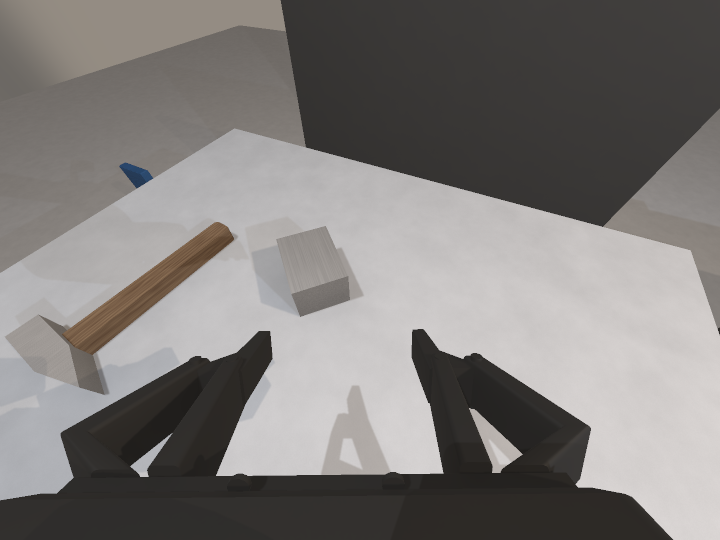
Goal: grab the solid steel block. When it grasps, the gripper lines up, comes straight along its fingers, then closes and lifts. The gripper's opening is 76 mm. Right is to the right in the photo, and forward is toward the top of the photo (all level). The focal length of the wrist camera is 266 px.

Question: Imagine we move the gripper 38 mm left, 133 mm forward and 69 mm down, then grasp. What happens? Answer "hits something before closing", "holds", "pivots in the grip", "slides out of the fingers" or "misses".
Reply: misses

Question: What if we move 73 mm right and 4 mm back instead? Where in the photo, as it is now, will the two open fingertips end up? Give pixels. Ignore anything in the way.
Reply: (406, 352) and (549, 350)

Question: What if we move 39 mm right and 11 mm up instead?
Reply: (343, 336) and (492, 335)
